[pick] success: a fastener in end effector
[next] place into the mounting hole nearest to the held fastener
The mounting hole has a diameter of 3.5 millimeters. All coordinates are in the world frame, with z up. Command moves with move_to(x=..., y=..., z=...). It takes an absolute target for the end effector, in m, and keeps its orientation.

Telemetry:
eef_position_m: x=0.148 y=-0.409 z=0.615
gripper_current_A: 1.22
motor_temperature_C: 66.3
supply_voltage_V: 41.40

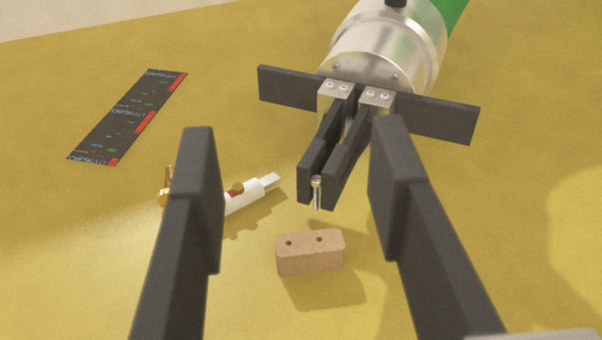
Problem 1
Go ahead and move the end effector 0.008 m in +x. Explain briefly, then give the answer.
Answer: Now at x=0.148 y=-0.409 z=0.615
Move by x=0.008 y=0.000 z=0.000
x: 0.148 + 0.008 = 0.156
y: -0.409 + 0.000 = -0.409
z: 0.615 + 0.000 = 0.615
Answer: move_to(x=0.156, y=-0.409, z=0.615)
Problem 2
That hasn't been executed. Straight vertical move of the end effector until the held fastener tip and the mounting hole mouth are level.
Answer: move_to(x=0.148, y=-0.409, z=0.586)
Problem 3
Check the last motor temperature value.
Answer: 66.3 C
